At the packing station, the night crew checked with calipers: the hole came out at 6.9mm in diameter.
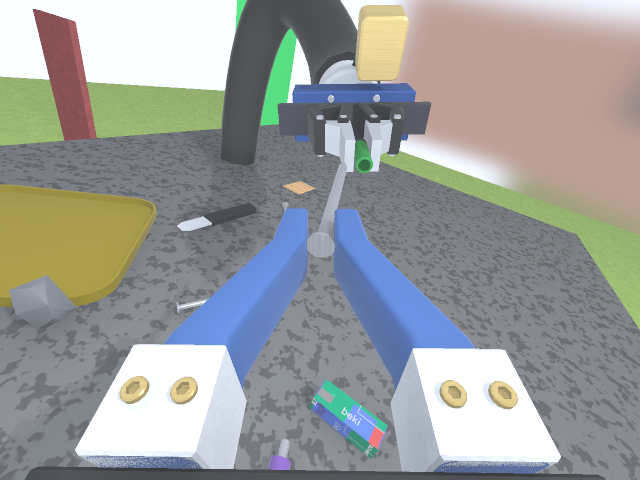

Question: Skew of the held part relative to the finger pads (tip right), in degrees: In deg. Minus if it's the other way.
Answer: 10
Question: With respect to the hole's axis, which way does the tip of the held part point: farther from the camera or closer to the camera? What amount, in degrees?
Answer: Farther, 5 deg
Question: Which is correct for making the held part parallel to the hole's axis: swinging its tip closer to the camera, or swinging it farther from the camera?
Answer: Closer
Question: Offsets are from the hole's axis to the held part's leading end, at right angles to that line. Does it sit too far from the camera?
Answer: No.
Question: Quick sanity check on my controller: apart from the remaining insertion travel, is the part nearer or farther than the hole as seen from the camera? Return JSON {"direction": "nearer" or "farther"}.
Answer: {"direction": "nearer"}
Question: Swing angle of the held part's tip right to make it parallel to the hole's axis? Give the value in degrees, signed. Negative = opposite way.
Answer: -9
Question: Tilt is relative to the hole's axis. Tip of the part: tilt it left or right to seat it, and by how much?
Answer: Left by 9°
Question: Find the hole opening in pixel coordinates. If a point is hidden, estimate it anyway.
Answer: (364, 165)
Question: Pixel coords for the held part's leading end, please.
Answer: (344, 162)
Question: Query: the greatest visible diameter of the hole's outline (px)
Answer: 13 px
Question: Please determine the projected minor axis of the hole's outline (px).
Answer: 11 px
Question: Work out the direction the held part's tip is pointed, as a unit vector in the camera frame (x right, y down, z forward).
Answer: [0.17, -0.59, 0.79]
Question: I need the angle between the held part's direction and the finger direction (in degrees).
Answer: 10 deg
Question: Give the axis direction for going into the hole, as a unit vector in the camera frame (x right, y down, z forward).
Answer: [0.01, -0.63, 0.77]
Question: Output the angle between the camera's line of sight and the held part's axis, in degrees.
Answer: 22 deg
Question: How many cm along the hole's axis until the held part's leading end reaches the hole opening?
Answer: 0.8 cm
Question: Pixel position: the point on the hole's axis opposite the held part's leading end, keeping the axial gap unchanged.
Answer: (366, 172)
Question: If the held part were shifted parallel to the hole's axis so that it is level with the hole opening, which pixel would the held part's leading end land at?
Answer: (343, 155)
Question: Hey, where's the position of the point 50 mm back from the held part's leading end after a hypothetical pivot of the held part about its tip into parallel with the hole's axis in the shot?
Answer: (351, 218)
